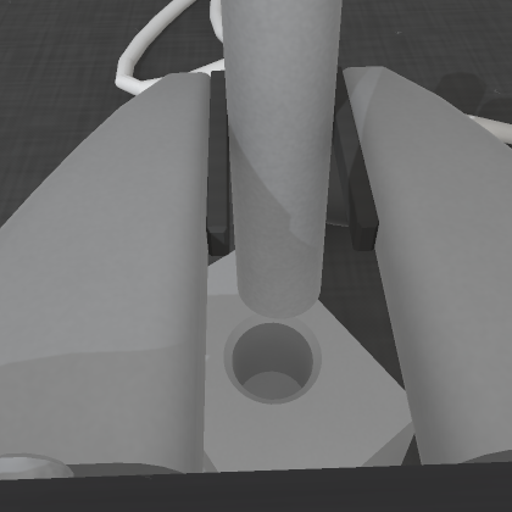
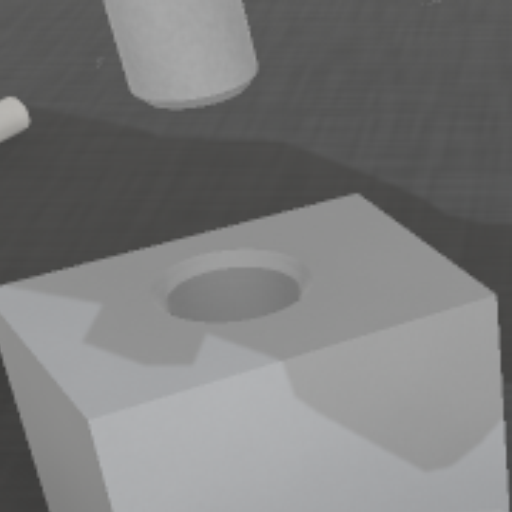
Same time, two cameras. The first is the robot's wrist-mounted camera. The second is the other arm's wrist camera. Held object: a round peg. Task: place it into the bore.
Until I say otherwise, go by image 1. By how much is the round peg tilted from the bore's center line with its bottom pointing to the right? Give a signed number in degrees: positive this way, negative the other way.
+1
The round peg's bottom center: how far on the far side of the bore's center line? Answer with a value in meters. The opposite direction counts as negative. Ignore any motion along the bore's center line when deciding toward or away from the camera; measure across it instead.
+0.0001
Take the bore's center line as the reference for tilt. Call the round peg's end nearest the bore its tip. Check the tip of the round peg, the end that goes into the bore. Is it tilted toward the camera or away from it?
Toward the camera
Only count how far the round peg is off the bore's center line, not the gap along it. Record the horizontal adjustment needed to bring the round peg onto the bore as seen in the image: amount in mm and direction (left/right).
0.9 mm left
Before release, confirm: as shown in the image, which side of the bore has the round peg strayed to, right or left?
Right
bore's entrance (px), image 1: (272, 355)
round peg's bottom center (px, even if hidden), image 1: (278, 288)
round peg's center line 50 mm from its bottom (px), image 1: (280, 27)
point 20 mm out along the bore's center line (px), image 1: (273, 299)
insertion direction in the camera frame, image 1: [0.02, 0.74, 0.68]
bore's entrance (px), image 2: (231, 284)
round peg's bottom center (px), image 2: (197, 89)
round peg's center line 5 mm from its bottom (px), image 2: (185, 43)
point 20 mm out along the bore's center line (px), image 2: (201, 122)
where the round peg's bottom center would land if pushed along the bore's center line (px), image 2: (233, 281)
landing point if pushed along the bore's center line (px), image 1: (277, 355)
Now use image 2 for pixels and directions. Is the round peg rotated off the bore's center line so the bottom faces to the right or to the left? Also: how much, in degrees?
right, 5 degrees
